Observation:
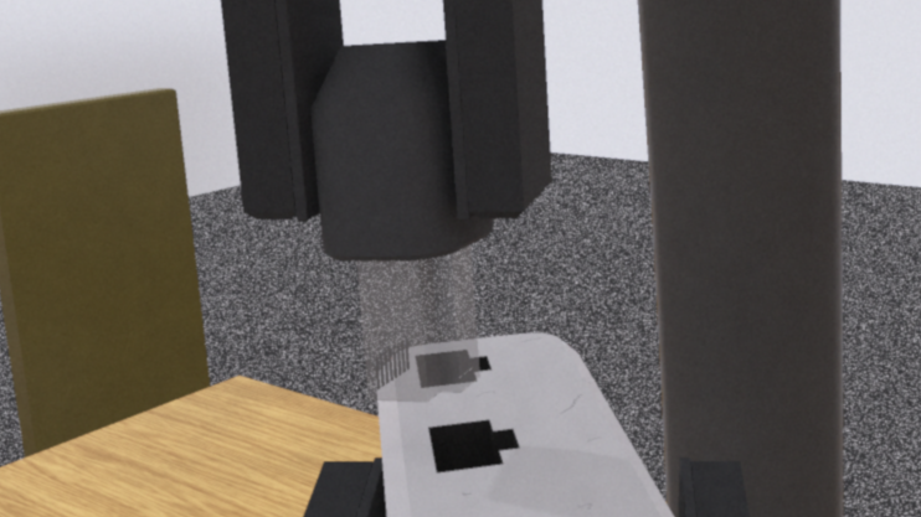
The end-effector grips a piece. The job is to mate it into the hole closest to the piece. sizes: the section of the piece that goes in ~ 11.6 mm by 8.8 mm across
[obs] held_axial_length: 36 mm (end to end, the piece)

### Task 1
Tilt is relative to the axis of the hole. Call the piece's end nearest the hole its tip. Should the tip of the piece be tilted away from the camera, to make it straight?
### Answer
Yes

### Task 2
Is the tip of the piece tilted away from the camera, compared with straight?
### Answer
No

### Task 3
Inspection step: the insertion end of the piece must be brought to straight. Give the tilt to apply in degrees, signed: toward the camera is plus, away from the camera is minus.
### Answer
-5°

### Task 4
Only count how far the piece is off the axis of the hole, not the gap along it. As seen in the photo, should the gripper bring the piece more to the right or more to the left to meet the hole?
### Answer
It should bring it more to the right.
